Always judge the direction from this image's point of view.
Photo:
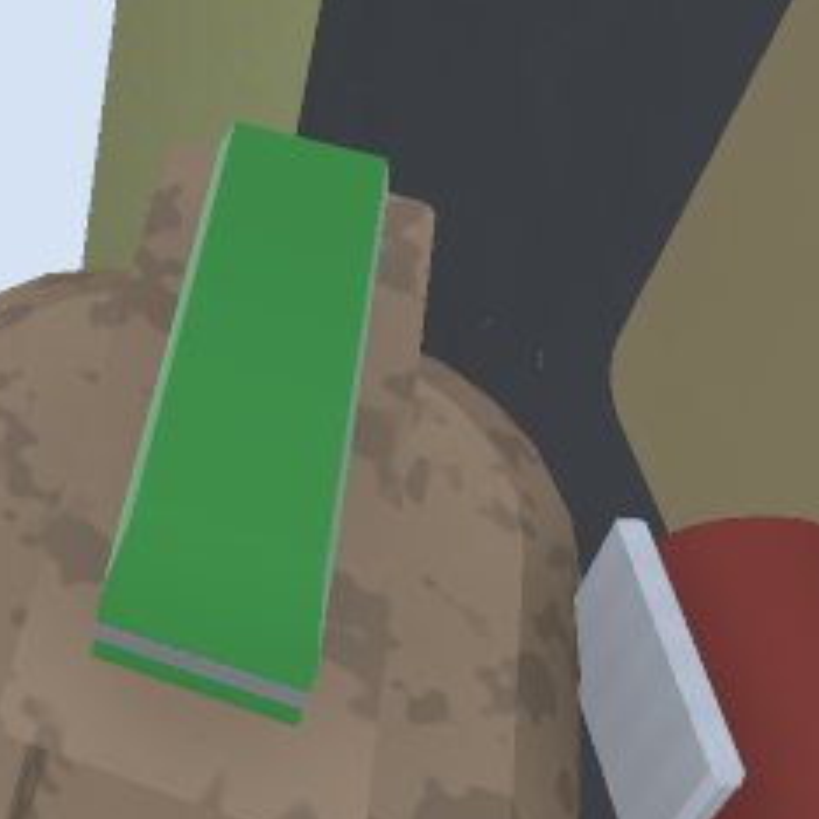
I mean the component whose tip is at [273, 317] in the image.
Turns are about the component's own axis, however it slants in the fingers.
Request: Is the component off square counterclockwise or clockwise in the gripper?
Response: clockwise
